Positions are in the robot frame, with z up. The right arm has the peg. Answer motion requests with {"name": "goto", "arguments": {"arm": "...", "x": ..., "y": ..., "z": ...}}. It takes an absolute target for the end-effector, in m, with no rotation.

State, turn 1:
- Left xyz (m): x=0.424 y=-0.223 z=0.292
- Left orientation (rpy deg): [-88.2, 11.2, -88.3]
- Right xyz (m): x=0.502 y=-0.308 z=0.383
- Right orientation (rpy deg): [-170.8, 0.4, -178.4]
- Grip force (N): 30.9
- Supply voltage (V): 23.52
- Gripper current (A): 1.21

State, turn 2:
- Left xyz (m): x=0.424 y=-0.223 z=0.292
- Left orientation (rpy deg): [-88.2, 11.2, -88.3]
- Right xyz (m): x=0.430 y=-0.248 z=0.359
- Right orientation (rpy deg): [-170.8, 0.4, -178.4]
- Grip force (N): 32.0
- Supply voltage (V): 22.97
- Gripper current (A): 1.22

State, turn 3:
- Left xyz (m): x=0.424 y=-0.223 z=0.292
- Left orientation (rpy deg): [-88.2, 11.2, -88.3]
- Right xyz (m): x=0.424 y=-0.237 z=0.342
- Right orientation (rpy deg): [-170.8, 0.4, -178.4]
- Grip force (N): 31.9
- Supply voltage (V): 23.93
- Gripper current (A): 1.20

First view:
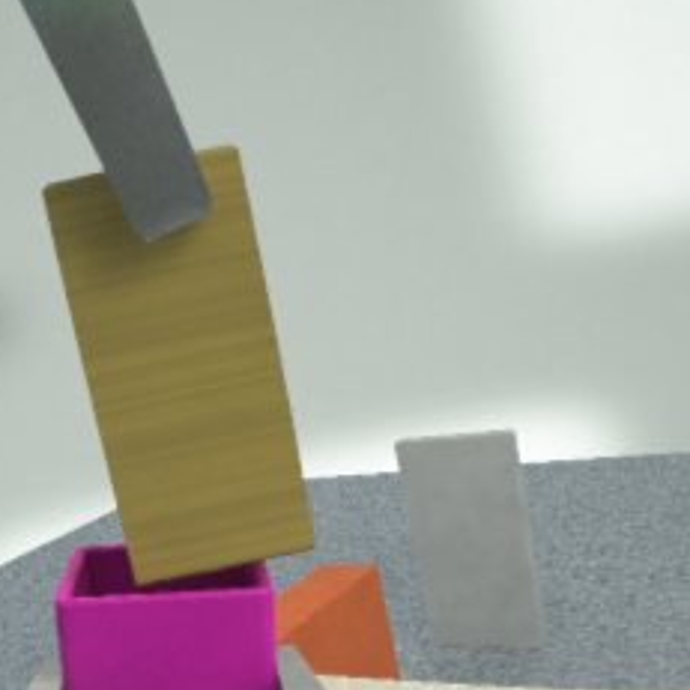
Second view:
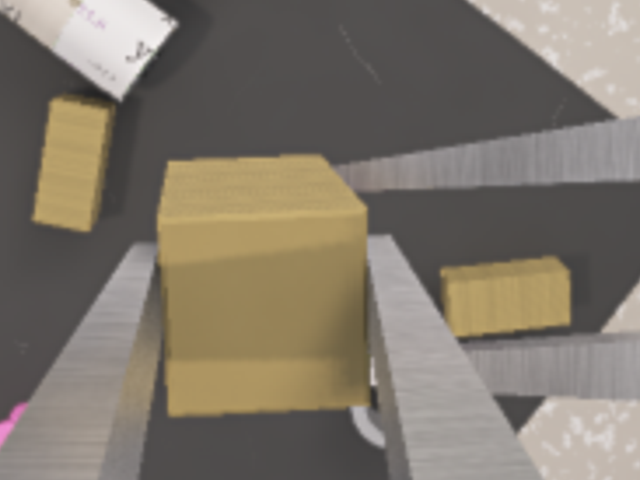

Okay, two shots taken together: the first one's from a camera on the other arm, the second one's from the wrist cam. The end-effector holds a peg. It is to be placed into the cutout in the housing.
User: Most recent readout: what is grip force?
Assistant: 31.9 N
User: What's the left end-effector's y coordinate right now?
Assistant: -0.223
